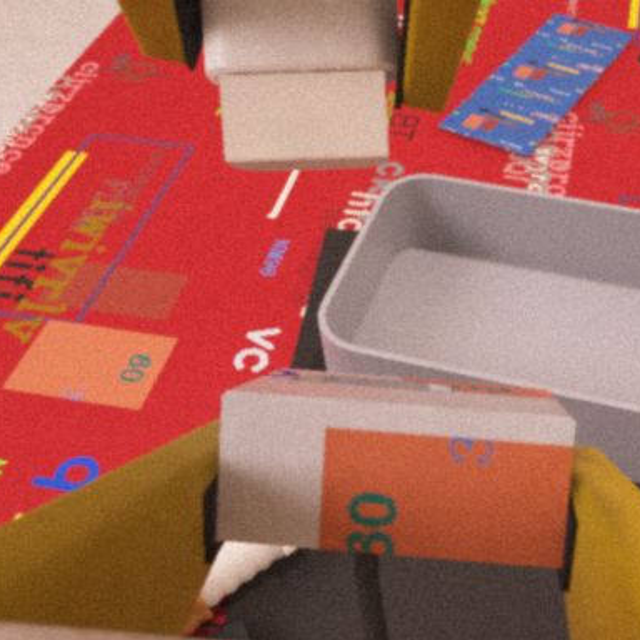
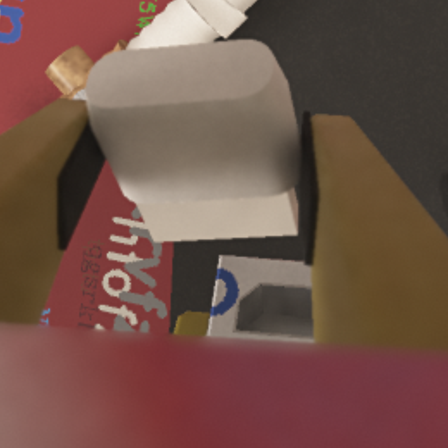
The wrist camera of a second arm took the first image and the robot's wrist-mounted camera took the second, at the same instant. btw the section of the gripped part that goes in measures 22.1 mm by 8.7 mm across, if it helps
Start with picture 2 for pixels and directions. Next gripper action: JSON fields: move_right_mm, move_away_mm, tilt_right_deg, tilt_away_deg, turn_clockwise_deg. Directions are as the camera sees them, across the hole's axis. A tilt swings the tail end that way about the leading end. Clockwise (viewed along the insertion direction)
{"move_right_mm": 10.8, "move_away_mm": -2.2, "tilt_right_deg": 6, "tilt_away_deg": -2, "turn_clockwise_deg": 4}
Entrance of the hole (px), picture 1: (374, 382)
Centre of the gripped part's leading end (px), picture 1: (310, 164)
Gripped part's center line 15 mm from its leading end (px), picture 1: (304, 54)
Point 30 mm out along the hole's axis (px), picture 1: (388, 171)
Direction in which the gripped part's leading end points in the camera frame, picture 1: [0.04, 0.99, 0.11]
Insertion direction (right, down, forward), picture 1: [-0.08, 0.99, 0.13]
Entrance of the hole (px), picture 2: (301, 311)
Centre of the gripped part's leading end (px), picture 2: (227, 215)
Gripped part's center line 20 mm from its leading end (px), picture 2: (199, 133)
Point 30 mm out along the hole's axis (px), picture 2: (298, 221)
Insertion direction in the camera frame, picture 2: [0.06, 0.67, 0.74]
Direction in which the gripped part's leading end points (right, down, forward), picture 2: [0.17, 0.68, 0.71]
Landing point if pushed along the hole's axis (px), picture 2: (240, 305)
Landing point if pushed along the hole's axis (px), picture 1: (299, 376)

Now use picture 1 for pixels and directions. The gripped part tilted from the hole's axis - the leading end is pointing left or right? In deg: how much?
6.6° right

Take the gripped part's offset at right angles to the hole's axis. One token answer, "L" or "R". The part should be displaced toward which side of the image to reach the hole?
R

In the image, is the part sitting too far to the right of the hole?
No
